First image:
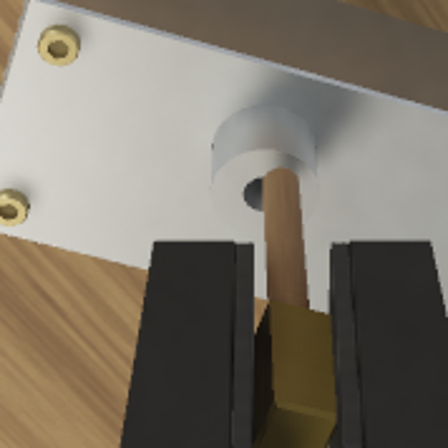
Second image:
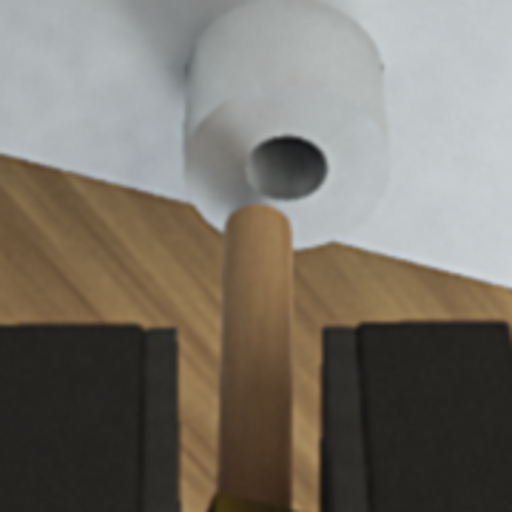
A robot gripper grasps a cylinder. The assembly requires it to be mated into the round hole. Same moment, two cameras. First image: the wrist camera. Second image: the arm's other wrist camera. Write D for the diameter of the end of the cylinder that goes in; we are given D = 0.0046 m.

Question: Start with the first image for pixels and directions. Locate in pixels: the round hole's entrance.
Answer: (265, 194)
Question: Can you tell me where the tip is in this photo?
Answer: (280, 182)
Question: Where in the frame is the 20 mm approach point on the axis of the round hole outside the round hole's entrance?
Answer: (267, 298)
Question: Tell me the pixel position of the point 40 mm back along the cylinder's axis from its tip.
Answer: (295, 409)
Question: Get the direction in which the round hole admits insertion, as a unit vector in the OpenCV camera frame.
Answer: [-0.01, -0.51, 0.86]
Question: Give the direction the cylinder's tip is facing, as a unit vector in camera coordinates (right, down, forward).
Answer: [-0.03, -0.49, 0.87]
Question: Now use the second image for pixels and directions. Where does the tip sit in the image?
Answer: (257, 230)
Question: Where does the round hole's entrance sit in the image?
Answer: (286, 168)
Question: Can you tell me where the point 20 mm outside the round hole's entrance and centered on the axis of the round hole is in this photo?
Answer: (292, 370)
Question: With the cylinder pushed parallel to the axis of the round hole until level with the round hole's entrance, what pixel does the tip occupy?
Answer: (257, 209)
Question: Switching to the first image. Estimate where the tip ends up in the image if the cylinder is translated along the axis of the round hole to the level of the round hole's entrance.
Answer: (280, 172)
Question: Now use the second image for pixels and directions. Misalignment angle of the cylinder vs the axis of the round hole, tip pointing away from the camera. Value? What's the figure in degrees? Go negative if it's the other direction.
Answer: -2
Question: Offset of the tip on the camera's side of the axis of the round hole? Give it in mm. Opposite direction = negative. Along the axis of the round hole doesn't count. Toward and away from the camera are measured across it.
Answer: -3
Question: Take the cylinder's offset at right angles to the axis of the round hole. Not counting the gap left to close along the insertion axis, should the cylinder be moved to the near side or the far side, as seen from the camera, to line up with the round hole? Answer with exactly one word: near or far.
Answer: near
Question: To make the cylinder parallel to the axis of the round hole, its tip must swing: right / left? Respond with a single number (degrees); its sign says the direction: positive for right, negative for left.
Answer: -1
